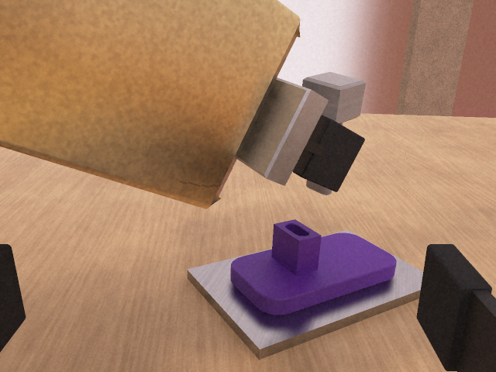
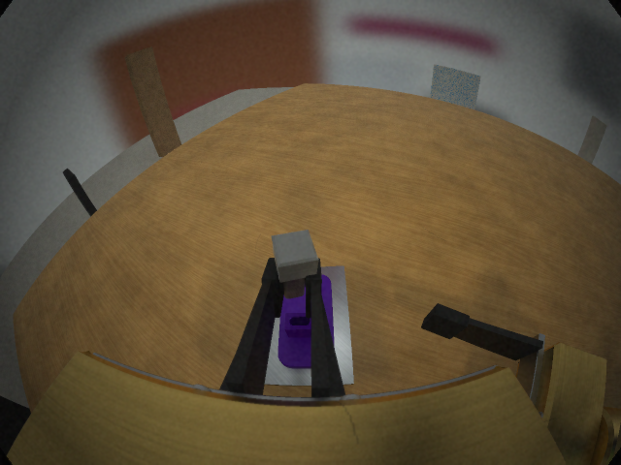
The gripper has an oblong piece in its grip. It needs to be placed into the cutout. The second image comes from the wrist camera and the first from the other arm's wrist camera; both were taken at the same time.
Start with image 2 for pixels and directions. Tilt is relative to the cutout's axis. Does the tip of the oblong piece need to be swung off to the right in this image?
Yes.
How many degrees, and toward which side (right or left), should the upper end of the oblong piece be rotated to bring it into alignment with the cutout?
6° to the left
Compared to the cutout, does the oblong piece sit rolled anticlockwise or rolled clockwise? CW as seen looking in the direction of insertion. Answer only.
Anticlockwise
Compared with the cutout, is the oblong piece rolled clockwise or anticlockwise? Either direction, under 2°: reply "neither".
Anticlockwise
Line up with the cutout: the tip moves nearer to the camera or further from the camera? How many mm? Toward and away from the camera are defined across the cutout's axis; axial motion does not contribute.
10.7 mm nearer
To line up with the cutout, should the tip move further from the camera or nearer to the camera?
Nearer
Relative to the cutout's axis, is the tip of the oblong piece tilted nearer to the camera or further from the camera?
Further
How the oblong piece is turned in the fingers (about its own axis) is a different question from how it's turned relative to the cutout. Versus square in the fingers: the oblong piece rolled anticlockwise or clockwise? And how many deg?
15° anticlockwise
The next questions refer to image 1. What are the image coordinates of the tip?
[318, 189]
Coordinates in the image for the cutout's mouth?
[297, 229]
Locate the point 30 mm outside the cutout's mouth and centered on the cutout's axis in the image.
[303, 159]
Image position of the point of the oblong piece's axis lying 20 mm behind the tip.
[325, 144]
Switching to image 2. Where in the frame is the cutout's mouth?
[299, 321]
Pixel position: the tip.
[294, 294]
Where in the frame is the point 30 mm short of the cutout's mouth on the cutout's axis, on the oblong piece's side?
[292, 298]
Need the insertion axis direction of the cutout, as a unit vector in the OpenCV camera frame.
[0.07, 0.69, 0.72]
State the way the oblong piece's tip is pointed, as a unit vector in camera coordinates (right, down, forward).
[-0.05, 0.65, 0.76]
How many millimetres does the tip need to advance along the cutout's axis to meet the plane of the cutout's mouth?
15.3 mm
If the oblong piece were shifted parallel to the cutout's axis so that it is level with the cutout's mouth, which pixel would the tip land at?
[297, 305]
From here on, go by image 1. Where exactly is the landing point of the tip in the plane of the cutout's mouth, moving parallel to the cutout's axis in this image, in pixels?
[315, 223]
